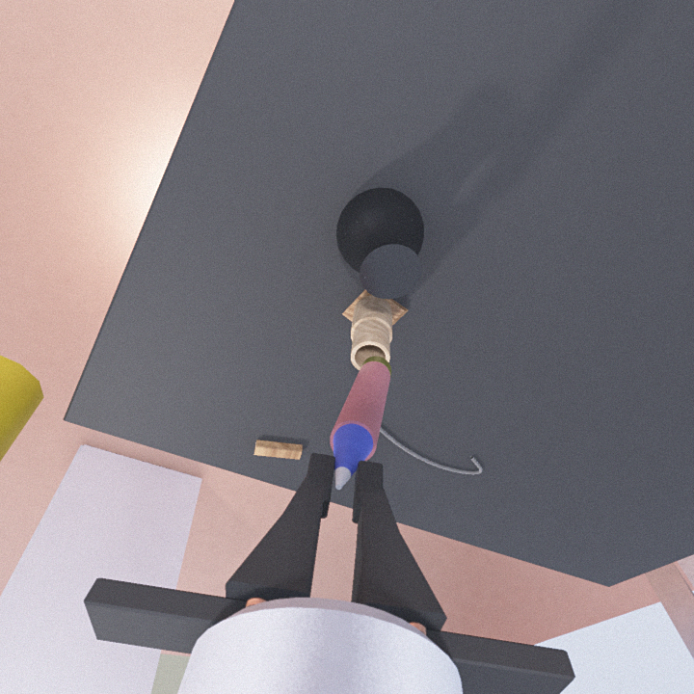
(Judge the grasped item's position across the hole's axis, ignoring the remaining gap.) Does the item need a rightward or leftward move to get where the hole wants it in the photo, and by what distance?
Leftward, 4 mm
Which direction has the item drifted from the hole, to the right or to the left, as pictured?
It has drifted to the right.
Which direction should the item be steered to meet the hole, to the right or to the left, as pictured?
It should be steered to the left.
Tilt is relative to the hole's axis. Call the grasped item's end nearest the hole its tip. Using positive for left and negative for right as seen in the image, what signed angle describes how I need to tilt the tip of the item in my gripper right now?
5°
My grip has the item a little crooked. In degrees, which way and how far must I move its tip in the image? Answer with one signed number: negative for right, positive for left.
5°
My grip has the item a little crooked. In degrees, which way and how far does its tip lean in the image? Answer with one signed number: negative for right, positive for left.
-5°
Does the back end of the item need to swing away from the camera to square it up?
Yes
